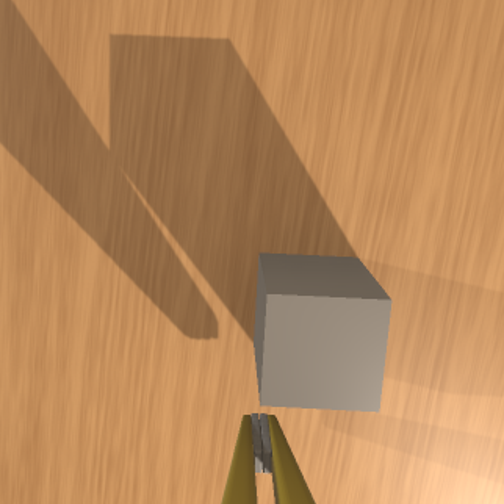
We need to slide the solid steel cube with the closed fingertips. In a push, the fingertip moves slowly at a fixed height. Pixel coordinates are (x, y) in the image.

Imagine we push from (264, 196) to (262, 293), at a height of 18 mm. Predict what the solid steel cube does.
It slides, and turns counterclockwise by about 15° (seen from above).
